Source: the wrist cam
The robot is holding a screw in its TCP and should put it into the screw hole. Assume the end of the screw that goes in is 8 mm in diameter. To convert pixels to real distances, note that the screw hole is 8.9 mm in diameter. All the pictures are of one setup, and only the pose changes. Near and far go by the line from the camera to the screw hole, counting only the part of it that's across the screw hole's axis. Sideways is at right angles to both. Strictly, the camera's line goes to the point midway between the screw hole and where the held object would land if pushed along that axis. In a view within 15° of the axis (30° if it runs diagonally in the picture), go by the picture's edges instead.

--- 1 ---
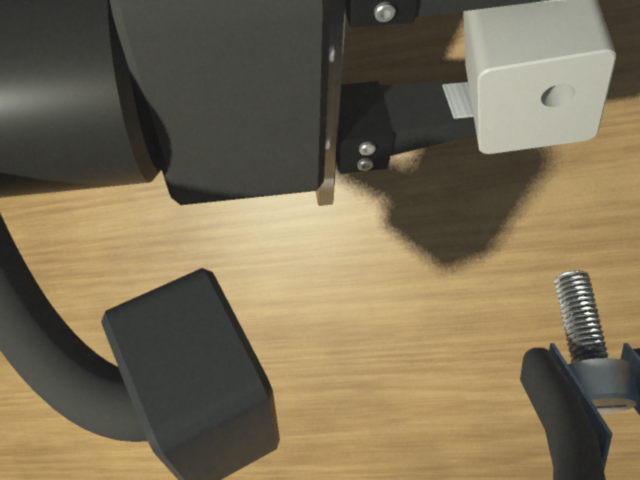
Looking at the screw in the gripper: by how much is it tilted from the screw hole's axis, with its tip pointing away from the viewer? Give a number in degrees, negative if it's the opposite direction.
0
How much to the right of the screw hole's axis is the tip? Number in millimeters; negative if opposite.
-7

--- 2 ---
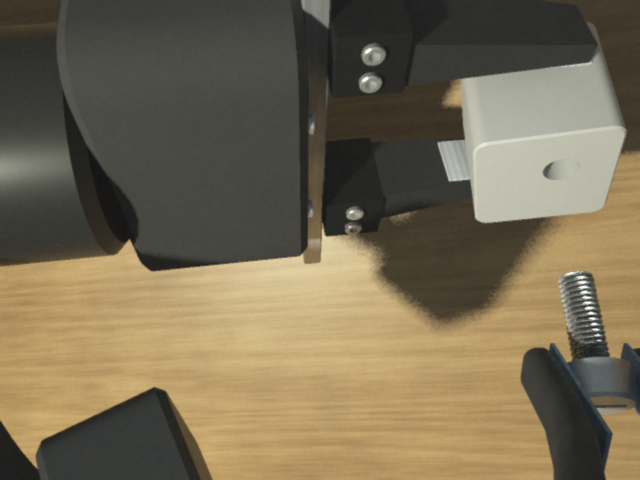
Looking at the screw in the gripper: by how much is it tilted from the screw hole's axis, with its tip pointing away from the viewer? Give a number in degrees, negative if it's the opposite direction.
+2
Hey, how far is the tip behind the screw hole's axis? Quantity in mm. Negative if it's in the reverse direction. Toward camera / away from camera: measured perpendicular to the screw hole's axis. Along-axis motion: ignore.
+5
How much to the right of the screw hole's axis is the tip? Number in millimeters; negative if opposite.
-2

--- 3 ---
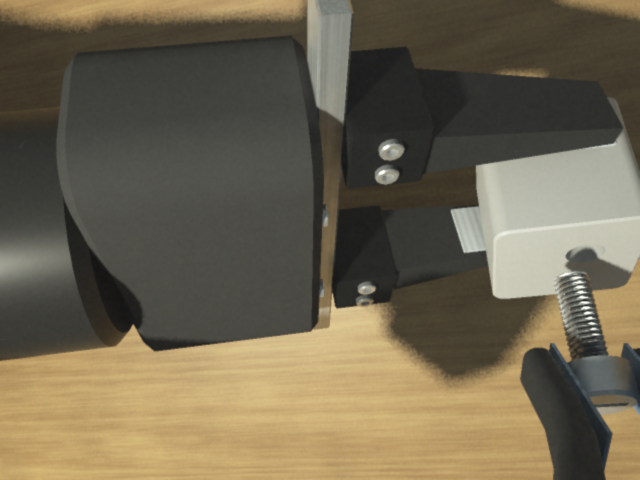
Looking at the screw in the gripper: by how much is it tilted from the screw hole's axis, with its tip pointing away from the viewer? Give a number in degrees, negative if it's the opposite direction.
+3
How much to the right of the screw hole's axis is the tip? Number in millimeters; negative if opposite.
-4

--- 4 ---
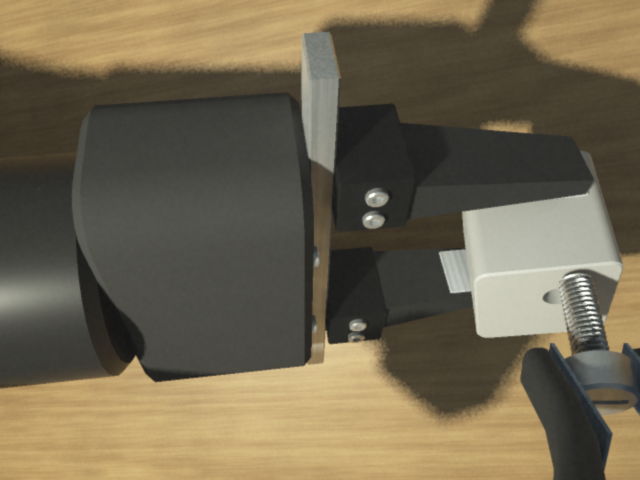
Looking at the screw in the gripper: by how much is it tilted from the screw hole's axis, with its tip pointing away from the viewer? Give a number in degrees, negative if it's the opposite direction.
+6
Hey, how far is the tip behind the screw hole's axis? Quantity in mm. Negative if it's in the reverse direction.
-10
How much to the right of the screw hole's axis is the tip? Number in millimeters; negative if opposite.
+4
